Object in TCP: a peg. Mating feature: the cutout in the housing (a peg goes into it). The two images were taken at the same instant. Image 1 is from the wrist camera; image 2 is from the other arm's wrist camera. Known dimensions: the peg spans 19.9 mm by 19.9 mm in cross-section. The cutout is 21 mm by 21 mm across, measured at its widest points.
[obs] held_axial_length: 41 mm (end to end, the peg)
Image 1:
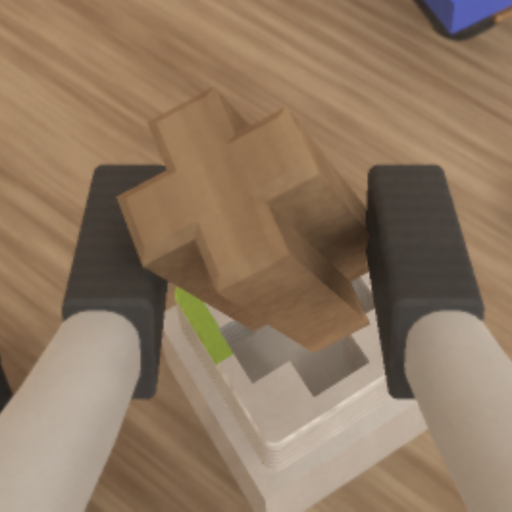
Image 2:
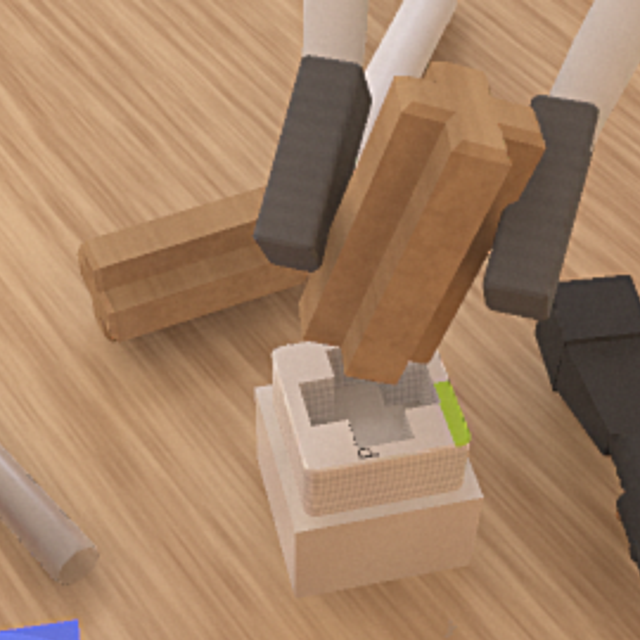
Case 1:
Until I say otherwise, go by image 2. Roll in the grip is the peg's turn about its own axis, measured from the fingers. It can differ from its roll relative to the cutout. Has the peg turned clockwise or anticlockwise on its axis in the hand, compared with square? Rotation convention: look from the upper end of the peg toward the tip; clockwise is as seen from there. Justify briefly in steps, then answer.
Across its tip, its midline runs from (305, 328) to (415, 350)
Square in the fingers, that would run from (308, 313) to (413, 365)
So it's rolled about 23° anticlockwise
Answer: Anticlockwise
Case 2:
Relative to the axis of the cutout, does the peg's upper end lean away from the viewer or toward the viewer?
Away
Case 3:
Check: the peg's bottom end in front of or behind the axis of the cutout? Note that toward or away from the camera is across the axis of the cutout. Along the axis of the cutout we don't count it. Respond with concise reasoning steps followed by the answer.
Image 2: tip at (361, 339), cutout at (369, 393)
Image 1: tip at (311, 270), cutout at (299, 316)
Let g be the gap along the axis, d the offset away from image 2's camera, and s the offset to the right in image 2
s ≈ -1.8 mm
In image 2 it looks 7.9 mm out along the axis: 0.65 g + 0.76 d = 7.9
In image 1 it looks 5.9 mm out along the axis: 0.38 g - 0.89 d - 0.26 s = 5.9
Solving: g = 12.9 mm, d = -0.6 mm
Answer: In front
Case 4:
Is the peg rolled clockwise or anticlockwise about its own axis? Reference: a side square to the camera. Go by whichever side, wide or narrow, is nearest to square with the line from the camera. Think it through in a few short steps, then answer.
Across its tip, its midline runs from (305, 328) to (415, 350)
Square to the camera, that would run from (308, 314) to (413, 364)
So it's rolled about 22° anticlockwise
Answer: Anticlockwise
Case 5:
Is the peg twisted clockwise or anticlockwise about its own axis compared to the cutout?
Clockwise
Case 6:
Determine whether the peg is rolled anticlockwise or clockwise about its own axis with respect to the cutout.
Clockwise
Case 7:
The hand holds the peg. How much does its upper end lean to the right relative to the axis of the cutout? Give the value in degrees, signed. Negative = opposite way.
18
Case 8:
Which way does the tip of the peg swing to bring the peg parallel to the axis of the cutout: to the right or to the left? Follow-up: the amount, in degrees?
18 degrees right
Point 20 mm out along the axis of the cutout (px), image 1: (300, 254)
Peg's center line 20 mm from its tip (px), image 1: (269, 233)
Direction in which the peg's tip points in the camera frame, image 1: [0.29, 0.39, 0.87]
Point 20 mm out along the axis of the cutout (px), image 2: (375, 302)
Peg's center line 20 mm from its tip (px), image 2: (411, 234)
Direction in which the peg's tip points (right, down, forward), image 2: [-0.29, 0.60, 0.74]
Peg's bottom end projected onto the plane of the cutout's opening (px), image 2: (357, 395)
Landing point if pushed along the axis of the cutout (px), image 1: (310, 308)
